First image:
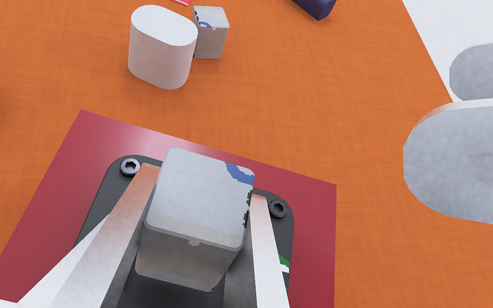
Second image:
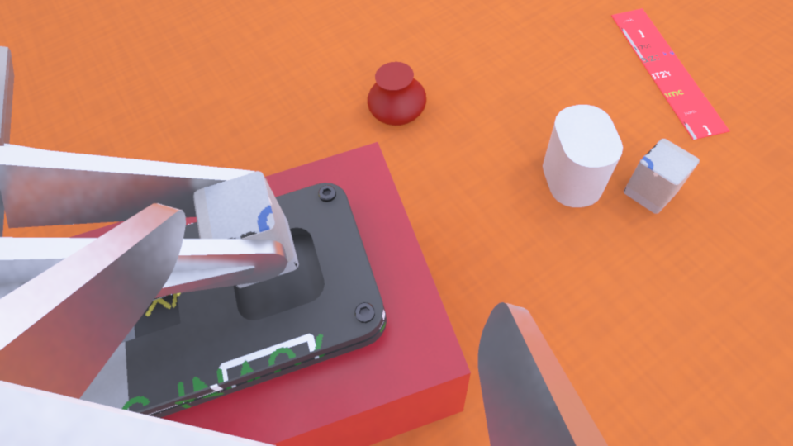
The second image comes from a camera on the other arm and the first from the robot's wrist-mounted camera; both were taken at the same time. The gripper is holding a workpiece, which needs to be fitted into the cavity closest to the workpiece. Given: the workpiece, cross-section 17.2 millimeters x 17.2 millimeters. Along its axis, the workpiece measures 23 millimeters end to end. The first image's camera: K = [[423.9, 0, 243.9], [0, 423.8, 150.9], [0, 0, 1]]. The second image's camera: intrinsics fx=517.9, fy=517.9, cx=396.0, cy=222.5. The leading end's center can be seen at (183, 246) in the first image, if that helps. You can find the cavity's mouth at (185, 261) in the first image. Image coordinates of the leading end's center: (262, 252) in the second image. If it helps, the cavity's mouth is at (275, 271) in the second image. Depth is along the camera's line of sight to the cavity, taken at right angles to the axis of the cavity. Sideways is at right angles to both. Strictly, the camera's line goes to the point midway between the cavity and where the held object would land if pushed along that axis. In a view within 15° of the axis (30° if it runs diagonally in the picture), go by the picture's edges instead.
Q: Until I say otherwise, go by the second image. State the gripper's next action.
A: It's lined up and straight, so push it straight in.
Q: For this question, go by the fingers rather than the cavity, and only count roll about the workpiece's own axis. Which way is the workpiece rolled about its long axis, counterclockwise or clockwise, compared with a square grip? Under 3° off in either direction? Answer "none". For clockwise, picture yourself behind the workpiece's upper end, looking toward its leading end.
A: none
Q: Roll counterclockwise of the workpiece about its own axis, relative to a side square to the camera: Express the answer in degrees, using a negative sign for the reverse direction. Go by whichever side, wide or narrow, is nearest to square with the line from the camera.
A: -18
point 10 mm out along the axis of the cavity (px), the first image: (192, 245)
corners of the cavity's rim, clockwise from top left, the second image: (226, 249), (307, 222), (328, 296), (240, 325)
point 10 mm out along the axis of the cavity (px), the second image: (265, 256)
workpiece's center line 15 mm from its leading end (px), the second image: (244, 225)
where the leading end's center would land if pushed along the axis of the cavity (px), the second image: (272, 267)
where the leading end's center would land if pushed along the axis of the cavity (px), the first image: (177, 262)
